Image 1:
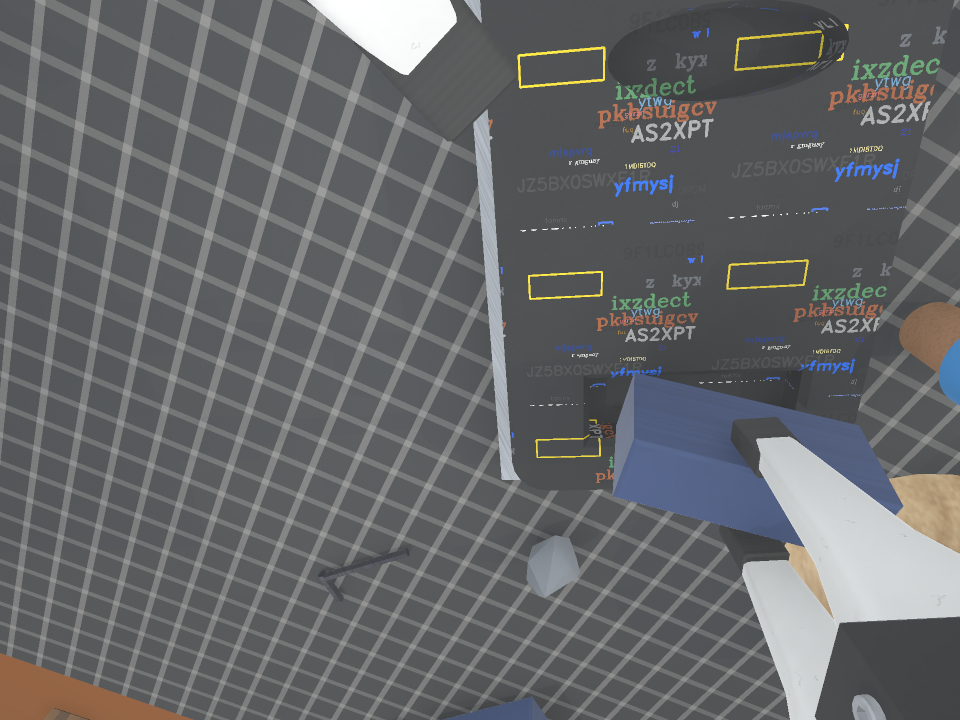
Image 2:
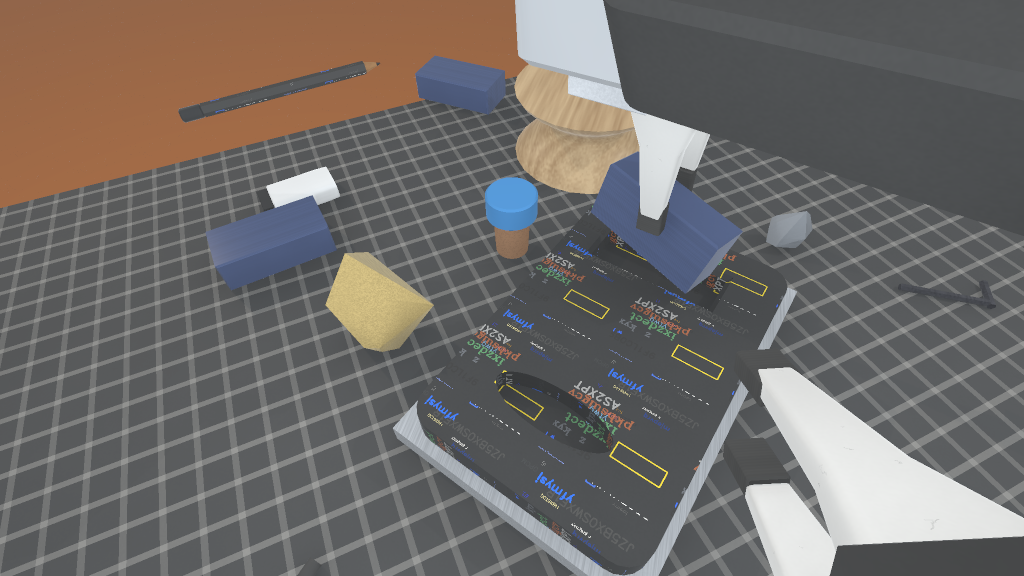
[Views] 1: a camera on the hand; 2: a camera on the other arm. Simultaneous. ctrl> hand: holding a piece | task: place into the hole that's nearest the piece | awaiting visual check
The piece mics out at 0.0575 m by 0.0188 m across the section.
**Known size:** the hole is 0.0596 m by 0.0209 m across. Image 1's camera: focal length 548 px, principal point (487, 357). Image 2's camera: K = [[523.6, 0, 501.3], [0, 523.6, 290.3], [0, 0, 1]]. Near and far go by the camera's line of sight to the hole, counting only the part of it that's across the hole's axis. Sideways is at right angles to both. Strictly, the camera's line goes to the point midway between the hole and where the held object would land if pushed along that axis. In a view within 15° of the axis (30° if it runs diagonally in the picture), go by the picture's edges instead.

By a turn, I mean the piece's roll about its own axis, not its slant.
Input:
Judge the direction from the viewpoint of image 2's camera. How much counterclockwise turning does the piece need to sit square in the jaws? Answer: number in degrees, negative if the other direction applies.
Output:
13.6

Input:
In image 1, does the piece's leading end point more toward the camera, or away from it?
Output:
away

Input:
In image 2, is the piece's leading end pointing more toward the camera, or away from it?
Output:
away

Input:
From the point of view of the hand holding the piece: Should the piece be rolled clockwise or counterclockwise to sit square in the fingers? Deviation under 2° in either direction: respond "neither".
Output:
counterclockwise

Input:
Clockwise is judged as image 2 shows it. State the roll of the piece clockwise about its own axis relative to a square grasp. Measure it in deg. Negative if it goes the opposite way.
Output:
13.6
